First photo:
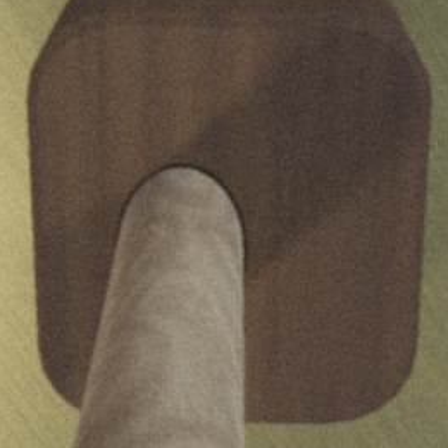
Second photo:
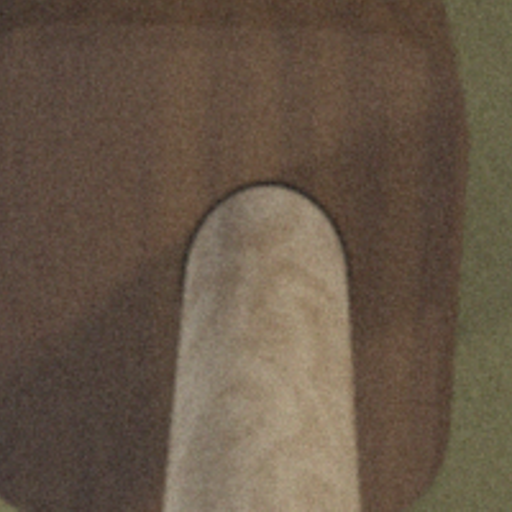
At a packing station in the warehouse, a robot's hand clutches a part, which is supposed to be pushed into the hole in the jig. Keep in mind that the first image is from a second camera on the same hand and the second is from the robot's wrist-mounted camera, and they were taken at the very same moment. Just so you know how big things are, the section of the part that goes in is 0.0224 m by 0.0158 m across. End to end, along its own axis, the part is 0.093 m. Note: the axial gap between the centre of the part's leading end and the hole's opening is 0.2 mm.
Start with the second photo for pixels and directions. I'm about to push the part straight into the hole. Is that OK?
Yes. It's lined up and straight, so guide it straight in.
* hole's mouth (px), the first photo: (181, 248)
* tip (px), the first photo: (181, 248)
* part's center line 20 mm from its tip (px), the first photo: (172, 330)
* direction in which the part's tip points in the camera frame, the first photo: [0.00, -0.28, 0.96]
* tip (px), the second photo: (266, 285)
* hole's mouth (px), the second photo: (266, 284)
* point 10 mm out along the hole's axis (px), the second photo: (264, 344)
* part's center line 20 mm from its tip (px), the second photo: (263, 414)
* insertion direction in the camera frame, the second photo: [0.01, -0.35, 0.94]
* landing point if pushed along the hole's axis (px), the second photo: (266, 284)
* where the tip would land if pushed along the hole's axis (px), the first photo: (181, 247)
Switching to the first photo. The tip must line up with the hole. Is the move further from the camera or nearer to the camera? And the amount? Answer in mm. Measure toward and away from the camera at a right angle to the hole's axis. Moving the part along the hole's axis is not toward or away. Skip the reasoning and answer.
0.0 mm
